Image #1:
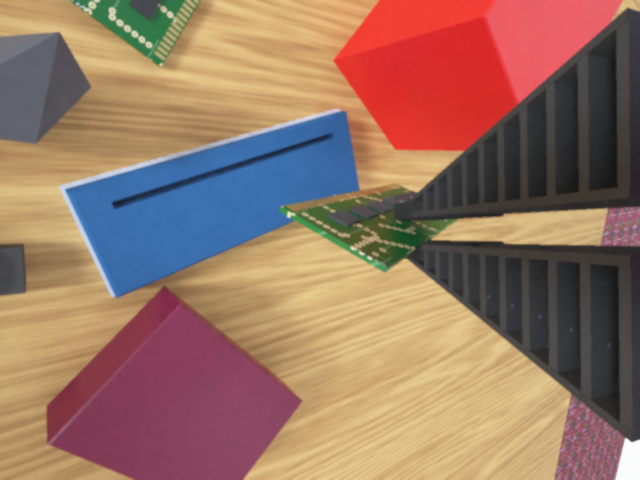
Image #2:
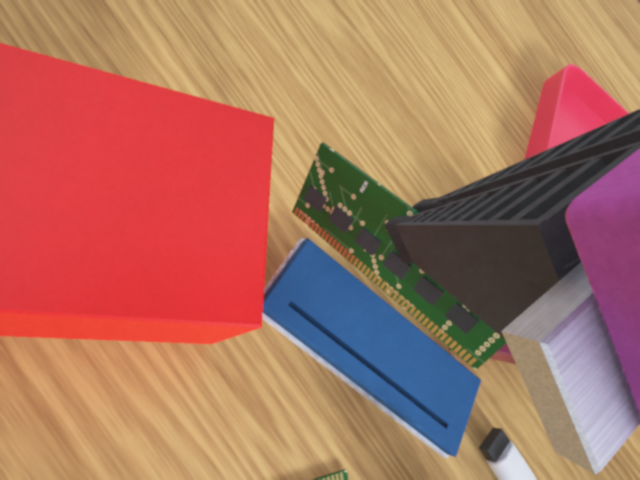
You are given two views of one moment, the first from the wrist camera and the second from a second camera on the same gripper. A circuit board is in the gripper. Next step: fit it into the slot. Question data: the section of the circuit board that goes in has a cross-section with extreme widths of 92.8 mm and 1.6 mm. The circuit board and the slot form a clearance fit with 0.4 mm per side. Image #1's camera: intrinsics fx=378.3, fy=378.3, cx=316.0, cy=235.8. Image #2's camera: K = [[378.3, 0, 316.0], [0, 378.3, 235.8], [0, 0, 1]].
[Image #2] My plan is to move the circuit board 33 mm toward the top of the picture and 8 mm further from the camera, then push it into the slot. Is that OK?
Not yet. That move goes the wrong way. Tilt the circuit board's back end 30° toward the bottom of the picture and 8° nearer to the camera, pivoting on its leading end. Twist it 20° anticlockwise, as seen from its back end. Shift the circuit board 33 mm toward the bottom of the picture and 8 mm further from the camera. Then guide it straight in.
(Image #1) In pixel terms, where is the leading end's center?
(352, 193)
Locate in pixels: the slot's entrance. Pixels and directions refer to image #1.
(240, 164)
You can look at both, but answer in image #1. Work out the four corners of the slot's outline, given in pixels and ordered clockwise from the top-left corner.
(116, 200), (330, 132), (332, 138), (119, 207)
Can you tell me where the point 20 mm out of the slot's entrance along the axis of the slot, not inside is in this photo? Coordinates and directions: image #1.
(264, 167)
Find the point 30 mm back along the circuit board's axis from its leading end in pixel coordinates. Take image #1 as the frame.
(423, 229)
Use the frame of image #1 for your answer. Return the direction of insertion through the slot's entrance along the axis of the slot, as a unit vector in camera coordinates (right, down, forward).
[-0.58, -0.19, 0.79]
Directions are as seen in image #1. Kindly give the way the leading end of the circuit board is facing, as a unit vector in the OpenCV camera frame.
[-0.79, -0.46, 0.39]
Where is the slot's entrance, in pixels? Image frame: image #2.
(371, 367)
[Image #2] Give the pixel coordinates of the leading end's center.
(374, 282)
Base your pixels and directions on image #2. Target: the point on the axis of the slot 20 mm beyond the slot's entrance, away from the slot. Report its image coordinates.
(398, 367)
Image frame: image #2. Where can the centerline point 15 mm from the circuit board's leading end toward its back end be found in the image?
(392, 254)
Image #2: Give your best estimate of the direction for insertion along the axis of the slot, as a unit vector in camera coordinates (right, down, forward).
[-0.40, 0.30, 0.87]
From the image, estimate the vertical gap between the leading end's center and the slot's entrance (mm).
28 mm
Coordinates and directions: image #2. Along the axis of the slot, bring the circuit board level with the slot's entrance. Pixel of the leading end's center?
(341, 294)
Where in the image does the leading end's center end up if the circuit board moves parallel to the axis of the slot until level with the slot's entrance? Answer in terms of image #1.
(310, 186)
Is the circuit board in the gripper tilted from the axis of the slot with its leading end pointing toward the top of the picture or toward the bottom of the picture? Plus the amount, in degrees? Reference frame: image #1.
up, 17°
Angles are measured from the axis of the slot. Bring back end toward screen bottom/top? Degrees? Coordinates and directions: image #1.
Toward screen top, 17°
